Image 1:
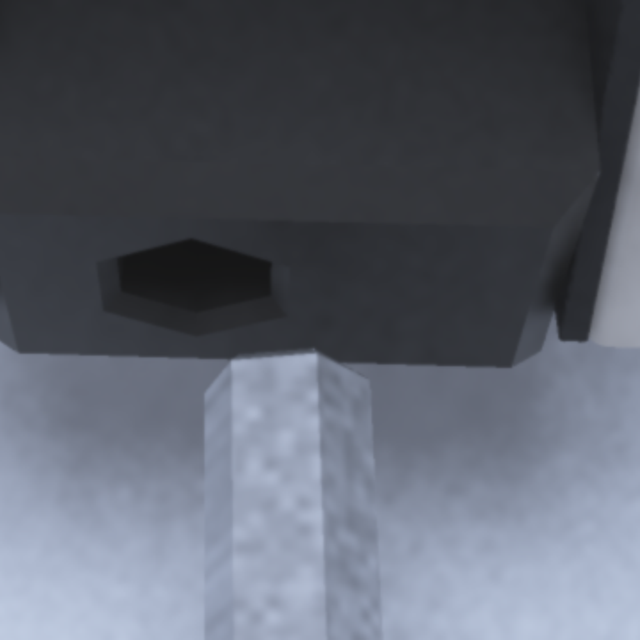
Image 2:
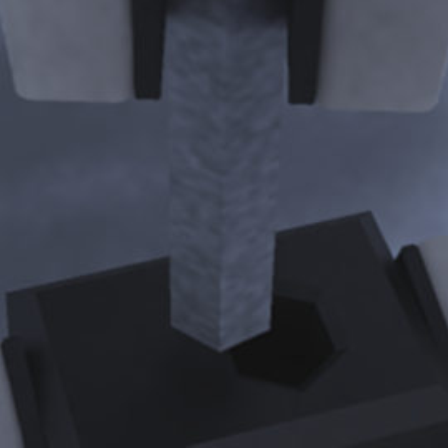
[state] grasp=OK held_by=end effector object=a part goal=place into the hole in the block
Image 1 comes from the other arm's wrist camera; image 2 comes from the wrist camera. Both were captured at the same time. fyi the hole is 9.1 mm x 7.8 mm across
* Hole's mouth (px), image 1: (194, 289)
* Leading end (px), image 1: (286, 377)
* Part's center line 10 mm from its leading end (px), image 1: (291, 574)
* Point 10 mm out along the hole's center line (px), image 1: (185, 476)
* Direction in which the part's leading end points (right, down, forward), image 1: [0.02, -0.85, 0.53]
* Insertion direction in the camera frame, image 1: [0.05, -0.85, 0.52]
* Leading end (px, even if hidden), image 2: (220, 307)
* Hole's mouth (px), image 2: (278, 331)
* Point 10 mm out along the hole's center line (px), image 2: (287, 251)
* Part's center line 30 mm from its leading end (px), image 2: (226, 28)
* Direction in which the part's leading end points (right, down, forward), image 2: [0.03, 0.71, 0.70]
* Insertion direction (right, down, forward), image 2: [0.00, 0.72, 0.69]
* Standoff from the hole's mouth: 4.6 mm
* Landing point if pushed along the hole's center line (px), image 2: (217, 342)
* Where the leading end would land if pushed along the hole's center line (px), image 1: (287, 294)

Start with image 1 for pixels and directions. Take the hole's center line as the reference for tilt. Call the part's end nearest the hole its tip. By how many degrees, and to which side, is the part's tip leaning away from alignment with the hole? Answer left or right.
2 degrees, left

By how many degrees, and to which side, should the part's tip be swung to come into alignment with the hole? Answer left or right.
2 degrees, right

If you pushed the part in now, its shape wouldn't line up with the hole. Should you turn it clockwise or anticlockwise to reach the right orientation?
Turn it anticlockwise.

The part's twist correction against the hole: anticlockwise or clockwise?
The twist correction is anticlockwise.
